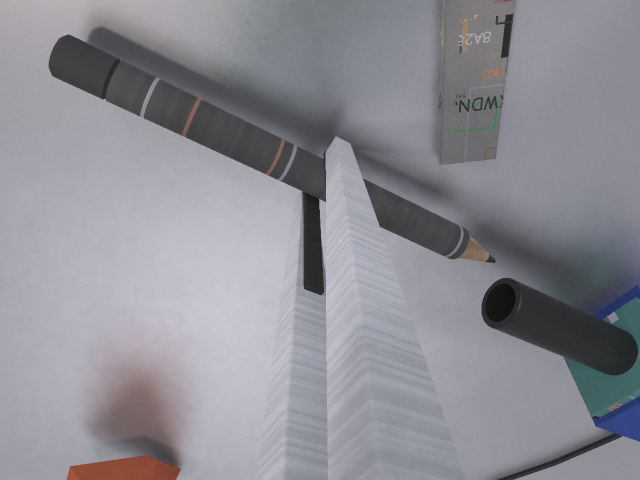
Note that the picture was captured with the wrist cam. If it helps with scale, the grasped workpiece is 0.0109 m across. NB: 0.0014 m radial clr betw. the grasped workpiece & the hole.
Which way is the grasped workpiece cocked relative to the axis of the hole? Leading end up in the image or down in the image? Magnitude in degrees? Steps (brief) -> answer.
Leading end at (494, 261)
50 mm back along its center line: (366, 200)
If it were straight, that would be at (367, 202)
The difference has a component of 1.3 px up in the image
At about 3.38 px/mm, that's 1.3 / 3.38 = 0.4 mm
Its tail end leans asin(0.4 / 50) = 0° that way
Answer: 0°

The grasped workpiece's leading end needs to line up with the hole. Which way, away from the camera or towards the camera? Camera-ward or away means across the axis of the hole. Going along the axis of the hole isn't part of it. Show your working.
Leading end at (494, 261), hole at (499, 302)
Gap along the axis ≈ 10.4 mm
Pushed straight in, it lands at (517, 272)
Its miss has a component of 3.2 px towards the camera
Scale that way ≈ 2.08 px/mm
Offset = 3.2 / 2.08 = 1.5 mm
Answer: away

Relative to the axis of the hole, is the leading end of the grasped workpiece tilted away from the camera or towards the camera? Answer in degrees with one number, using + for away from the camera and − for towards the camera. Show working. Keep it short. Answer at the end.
If it were straight, the grasped workpiece would be seen about 51° from end-on
It's seen about 53° from end-on
Its tail end leans 53 - 51 = 2° away from the camera, so its leading end points towards the camera
Answer: -2

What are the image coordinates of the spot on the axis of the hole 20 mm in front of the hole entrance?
(454, 282)

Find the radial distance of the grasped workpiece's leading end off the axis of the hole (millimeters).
12.0 mm
